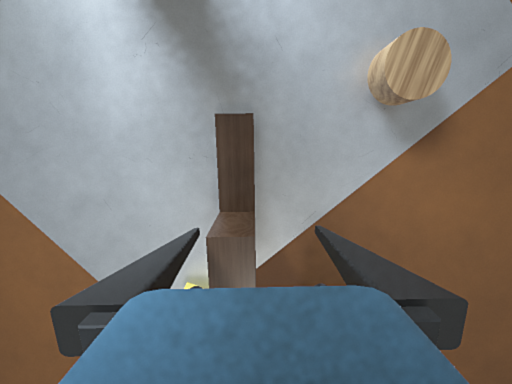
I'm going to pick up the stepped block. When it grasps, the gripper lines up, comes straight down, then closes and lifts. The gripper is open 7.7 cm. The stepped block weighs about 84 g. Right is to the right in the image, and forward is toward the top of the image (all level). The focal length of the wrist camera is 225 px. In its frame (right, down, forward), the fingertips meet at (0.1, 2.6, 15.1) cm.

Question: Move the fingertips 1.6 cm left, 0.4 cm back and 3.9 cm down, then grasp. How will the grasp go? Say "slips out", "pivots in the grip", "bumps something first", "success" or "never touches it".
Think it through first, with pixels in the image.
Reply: Open fingertips: (192, 218) and (283, 216)
Their height above the table: 2.5 cm
Way in: clear.
The fingers overlap it by 4.4 cm from their tips.
Width at the pads: 3.1 cm
Once gripped, the pads press on it head-on.
Weight: about 84 g
Center of mass: (236, 226), 0.7 cm horizontally from the middle of where it's gripped
The pads can hold that.
Answer: success

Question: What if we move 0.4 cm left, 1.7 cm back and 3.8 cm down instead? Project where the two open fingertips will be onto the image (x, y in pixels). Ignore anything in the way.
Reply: (207, 233) and (297, 231)

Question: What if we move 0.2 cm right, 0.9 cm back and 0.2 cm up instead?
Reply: (203, 244) and (318, 242)

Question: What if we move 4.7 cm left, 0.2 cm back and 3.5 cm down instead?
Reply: (152, 217) and (246, 215)

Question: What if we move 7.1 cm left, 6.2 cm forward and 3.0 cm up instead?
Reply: (31, 133) and (191, 130)

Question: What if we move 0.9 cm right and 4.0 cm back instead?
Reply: (215, 285) and (324, 282)

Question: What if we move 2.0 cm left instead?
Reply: (170, 231) and (284, 229)

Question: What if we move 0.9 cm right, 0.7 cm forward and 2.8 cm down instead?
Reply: (219, 209) and (317, 207)

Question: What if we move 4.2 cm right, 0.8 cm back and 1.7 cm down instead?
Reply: (261, 233) and (364, 231)
